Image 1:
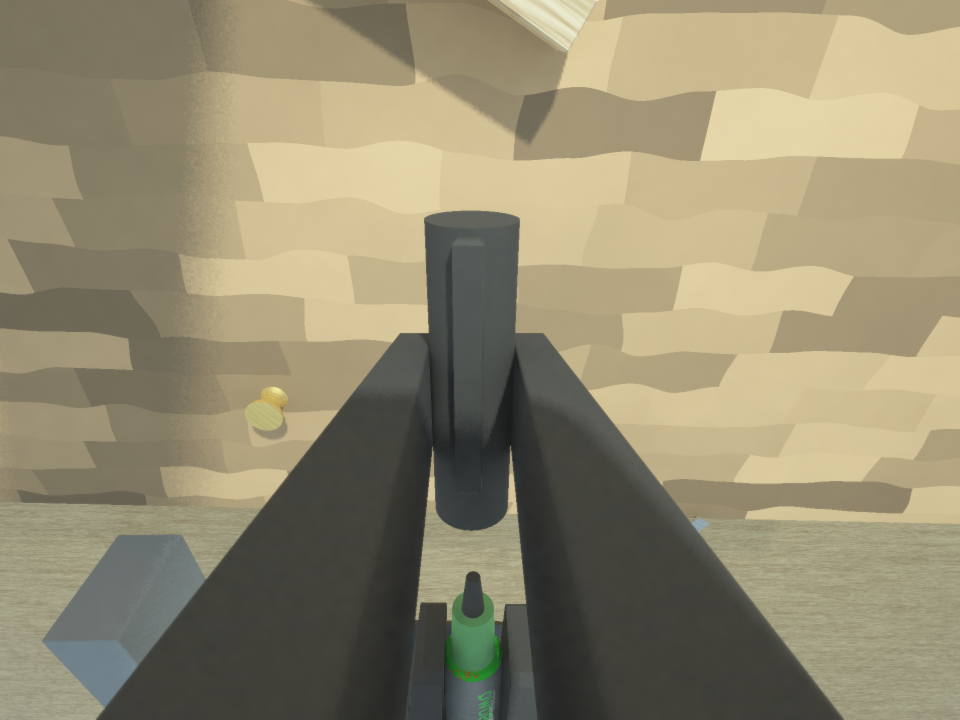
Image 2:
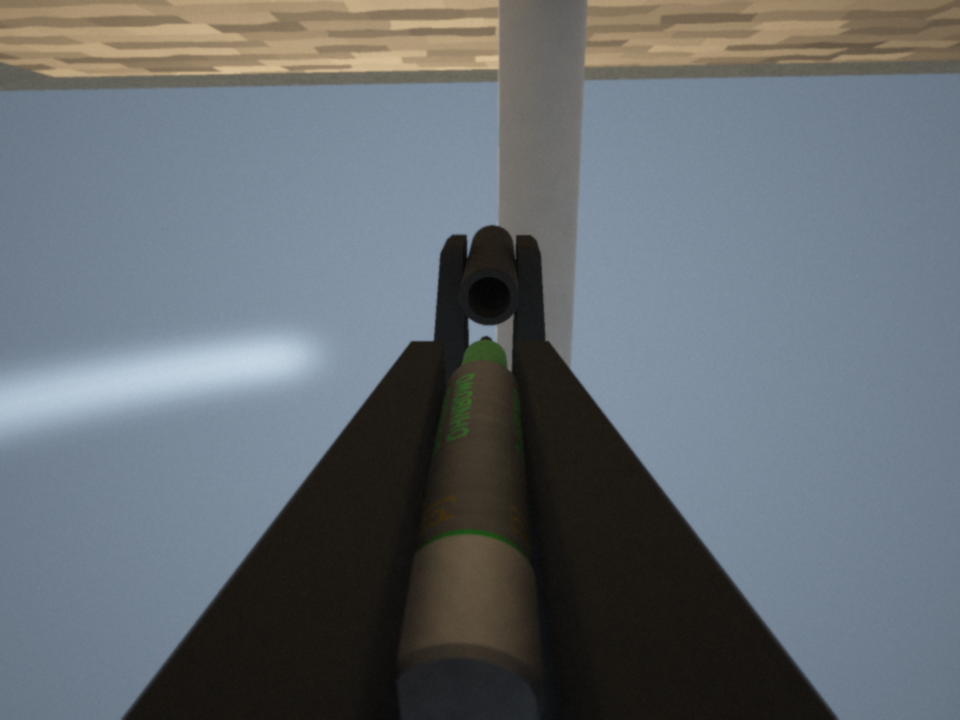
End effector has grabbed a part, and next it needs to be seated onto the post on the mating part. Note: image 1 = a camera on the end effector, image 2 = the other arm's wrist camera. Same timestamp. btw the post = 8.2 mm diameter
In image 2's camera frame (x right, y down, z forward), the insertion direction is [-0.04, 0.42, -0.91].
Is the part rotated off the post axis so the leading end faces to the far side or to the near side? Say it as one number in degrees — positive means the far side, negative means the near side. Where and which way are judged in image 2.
0

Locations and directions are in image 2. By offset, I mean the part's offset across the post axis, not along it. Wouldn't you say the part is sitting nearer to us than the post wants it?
Yes
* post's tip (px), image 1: (473, 577)
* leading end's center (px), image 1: (471, 505)
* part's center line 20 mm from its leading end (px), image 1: (471, 402)
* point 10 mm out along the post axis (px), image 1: (473, 532)
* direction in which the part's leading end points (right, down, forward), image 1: [-0.01, 0.90, 0.44]
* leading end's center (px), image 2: (488, 297)
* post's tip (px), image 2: (486, 342)
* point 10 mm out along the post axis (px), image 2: (487, 322)
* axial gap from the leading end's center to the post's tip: 11.4 mm
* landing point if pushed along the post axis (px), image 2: (487, 317)
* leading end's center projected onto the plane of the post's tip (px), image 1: (471, 554)
